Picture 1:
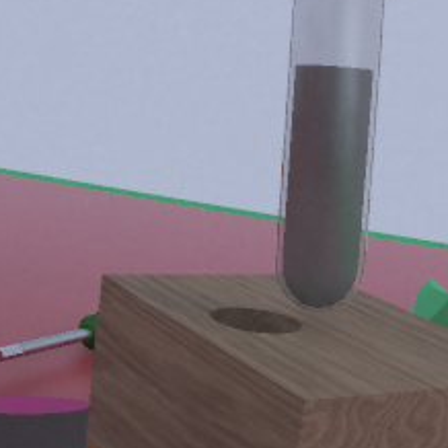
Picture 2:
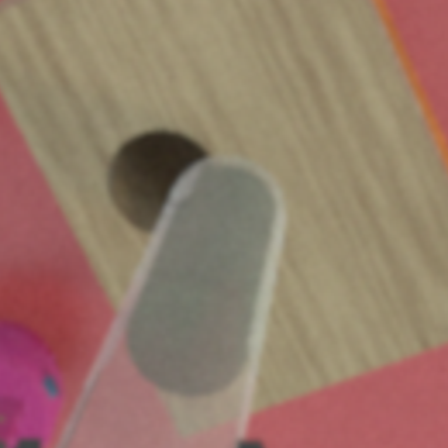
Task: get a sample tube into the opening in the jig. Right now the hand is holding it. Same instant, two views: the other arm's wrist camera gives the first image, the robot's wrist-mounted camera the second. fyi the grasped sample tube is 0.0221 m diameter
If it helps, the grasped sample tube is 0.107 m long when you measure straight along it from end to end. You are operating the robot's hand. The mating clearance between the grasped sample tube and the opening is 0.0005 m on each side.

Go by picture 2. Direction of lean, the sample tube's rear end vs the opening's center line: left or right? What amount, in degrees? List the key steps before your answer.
Leading end at (233, 193)
50 mm back along its center line: (196, 310)
If it were straight, that would be at (218, 309)
The difference has a component of 20.9 px left
At about 6.4 px/mm, that's 20.9 / 6.4 = 3.3 mm
Its rear end leans asin(3.3 / 50) = 4° that way, so its leading end points right
Final answer: 4° left

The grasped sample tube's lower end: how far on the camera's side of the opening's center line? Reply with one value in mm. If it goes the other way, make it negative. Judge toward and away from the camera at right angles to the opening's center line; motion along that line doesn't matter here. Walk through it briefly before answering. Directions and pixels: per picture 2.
Picture 2: leading end at (233, 193), opening at (162, 183)
Picture 1: leading end at (316, 309), opening at (255, 320)
Let g be the gap along the axis, d the offset away from picture 2's camera, and s the offset to the right in picture 2
s ≈ 14.3 mm
In picture 2 it looks -2.3 mm out along the axis: 0.37 g + 0.93 d - 0.08 s = -2.3
In picture 1 it looks 4.6 mm out along the axis: 0.97 g - 0.25 d - 0.02 s = 4.6
Solving: g = 4.3 mm, d = -2.9 mm
Final answer: 2.9

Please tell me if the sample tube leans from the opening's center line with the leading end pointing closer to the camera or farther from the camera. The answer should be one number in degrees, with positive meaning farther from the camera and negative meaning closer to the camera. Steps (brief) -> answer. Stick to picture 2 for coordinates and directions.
Leading end at (233, 193)
50 mm back along its center line: (196, 310)
If it were straight, that would be at (218, 309)
The difference has a component of 6.6 px farther from the camera
At about 5.77 px/mm, that's 6.6 / 5.77 = 1.1 mm
Its rear end leans asin(1.1 / 50) = 1° that way, so its leading end points closer to the camera
Final answer: -1

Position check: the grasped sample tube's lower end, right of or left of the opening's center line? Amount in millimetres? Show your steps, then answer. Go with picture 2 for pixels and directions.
Leading end at (233, 193), opening at (162, 183)
Gap along the axis ≈ 4.3 mm
Pushed straight in, it lands at (234, 185)
Its miss has a component of 71.0 px right
Scale that way ≈ 4.95 px/mm
Offset = 71.0 / 4.95 = 14.3 mm
Final answer: 14.3 mm right
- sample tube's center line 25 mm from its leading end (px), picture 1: (324, 210)
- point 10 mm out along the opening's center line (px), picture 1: (261, 280)
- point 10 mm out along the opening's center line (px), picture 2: (157, 201)
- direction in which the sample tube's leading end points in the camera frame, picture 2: [0.19, -0.27, 0.94]
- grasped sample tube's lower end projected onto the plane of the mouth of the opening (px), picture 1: (314, 325)
